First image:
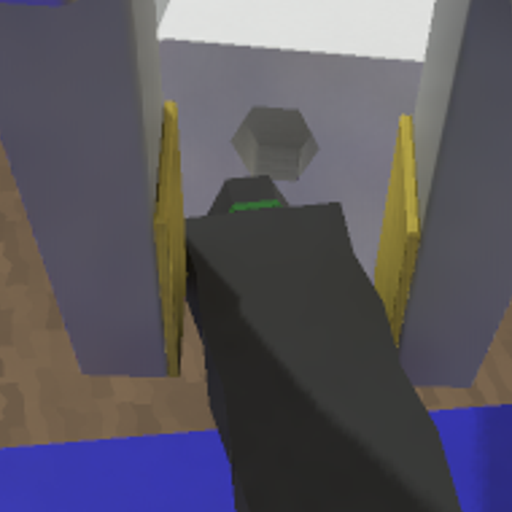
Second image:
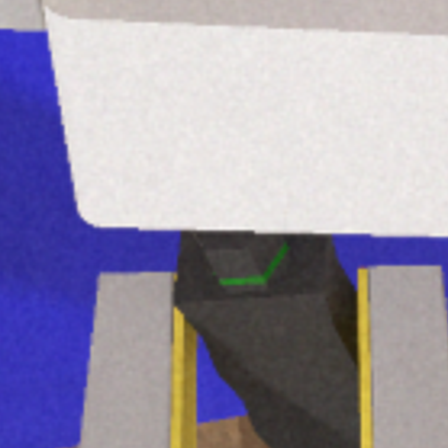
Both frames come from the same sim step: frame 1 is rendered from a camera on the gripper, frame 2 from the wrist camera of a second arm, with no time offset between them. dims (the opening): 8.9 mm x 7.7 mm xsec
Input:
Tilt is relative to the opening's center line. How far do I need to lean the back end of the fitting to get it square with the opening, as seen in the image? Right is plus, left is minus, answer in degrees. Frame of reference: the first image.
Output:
-15°
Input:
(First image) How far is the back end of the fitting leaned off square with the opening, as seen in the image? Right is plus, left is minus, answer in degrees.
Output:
15°
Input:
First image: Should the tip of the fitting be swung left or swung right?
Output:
It should be swung right.
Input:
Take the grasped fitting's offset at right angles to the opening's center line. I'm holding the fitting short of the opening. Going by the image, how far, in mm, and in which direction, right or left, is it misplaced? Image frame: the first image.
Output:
1.4 mm, left
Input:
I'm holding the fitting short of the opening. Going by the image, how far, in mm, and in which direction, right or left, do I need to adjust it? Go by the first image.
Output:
1.4 mm, right
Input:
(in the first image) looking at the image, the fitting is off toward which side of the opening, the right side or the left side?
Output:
the left side
